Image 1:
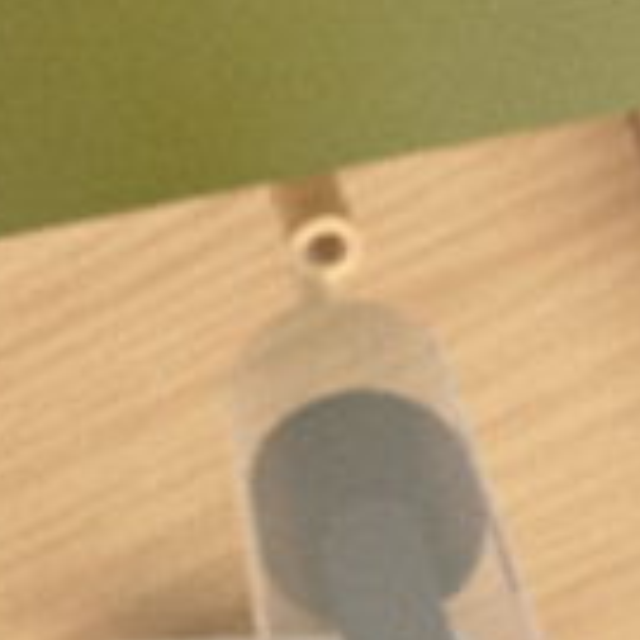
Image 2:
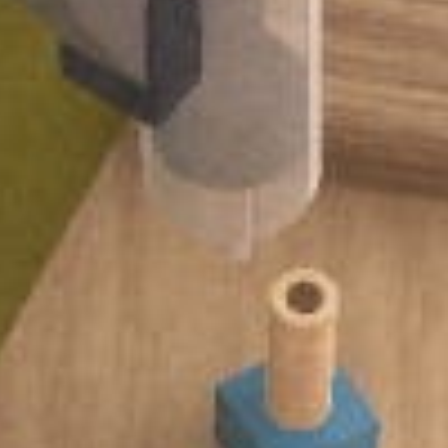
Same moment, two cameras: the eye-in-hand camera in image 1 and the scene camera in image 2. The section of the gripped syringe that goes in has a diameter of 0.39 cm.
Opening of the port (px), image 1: x=326, y=249
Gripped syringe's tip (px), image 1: x=303, y=257
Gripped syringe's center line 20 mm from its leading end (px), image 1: x=340, y=408
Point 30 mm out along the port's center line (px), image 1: x=406, y=472
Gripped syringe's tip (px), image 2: x=234, y=252
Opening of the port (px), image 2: x=305, y=297
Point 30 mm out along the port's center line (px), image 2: x=314, y=149
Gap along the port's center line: 10 mm
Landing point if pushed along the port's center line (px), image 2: x=232, y=298
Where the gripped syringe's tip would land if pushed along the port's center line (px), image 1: x=282, y=197

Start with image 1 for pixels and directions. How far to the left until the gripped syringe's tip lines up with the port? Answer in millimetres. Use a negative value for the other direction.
-3

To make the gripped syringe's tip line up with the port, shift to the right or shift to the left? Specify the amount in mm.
3 mm right

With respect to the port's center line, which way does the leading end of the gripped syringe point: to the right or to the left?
Right

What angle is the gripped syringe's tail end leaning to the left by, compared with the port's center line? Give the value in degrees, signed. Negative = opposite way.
3

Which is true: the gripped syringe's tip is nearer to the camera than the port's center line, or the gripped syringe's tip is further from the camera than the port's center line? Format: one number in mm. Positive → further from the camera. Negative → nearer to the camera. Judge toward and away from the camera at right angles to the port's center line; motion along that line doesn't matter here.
-8

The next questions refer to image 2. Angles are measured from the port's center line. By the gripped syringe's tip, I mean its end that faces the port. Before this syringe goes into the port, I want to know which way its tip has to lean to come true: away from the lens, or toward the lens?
Toward the lens

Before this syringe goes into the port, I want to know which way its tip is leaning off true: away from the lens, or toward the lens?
Away from the lens
